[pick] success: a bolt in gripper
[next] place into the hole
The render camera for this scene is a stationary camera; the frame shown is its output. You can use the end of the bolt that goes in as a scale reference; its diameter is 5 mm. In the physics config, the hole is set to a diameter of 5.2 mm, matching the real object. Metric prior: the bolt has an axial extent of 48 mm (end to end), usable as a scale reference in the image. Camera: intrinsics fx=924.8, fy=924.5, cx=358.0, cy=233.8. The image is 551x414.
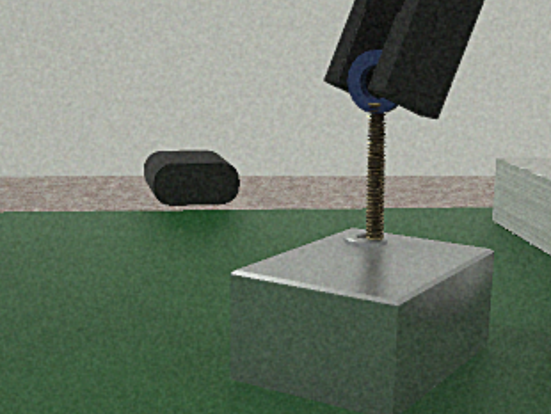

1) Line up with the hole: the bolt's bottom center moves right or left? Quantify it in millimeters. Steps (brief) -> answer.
Bottom at [374, 238], hole at [365, 236]
Gap along the axis ≈ 0.2 mm
Pushed straight in, it lands at [374, 239]
Its miss has a component of 8.9 px right
Scale that way ≈ 3.87 px/mm
Offset = 8.9 / 3.87 = 2.3 mm
Answer: 2.3 mm left
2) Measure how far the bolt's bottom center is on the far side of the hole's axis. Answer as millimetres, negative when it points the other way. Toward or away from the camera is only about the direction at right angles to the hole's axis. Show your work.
Bottom at [374, 238], hole at [365, 236]
Gap along the axis ≈ 0.2 mm
Pushed straight in, it lands at [374, 239]
Its miss has a component of 2.7 px to the near side
Scale that way ≈ 0.87 px/mm
Offset = 2.7 / 0.87 = 3.1 mm
Answer: -3.1
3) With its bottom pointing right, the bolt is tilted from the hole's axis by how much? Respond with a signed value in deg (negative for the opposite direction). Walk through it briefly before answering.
Bottom at [374, 238]
30 mm back along its center line: [377, 121]
If it were straight, that would be at [379, 121]
The difference has a component of 2.4 px left
At about 4.0 px/mm, that's 2.4 / 4.0 = 0.6 mm
Its top leans asin(0.6 / 30) = 1° that way, so its bottom points right
Answer: 1
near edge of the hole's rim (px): [365, 238]
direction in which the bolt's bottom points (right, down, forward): [-0.02, 0.98, 0.20]
